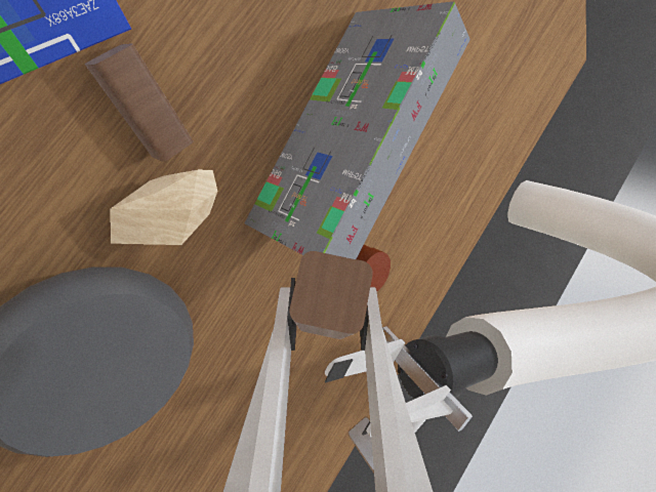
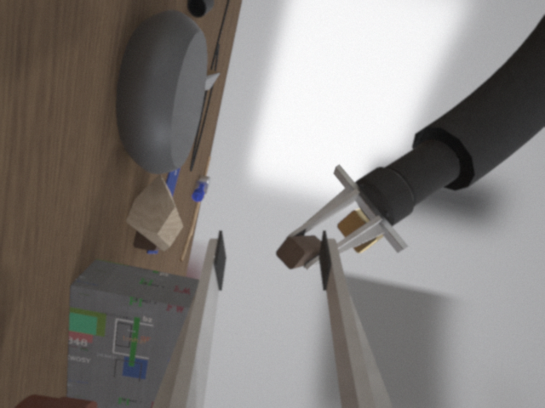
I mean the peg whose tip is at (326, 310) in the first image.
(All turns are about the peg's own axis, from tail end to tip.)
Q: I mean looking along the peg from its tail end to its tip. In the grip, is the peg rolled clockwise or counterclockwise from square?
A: clockwise
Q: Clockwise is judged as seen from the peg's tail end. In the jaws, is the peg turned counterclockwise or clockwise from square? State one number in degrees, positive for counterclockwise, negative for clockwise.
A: -12
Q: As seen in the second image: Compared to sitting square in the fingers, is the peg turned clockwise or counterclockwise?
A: counterclockwise
